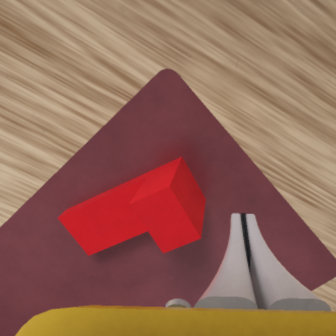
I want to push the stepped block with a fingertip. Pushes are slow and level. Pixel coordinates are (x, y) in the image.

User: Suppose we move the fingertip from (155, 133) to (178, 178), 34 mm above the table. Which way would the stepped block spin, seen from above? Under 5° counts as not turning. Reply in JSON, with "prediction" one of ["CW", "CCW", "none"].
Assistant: {"prediction": "CW"}
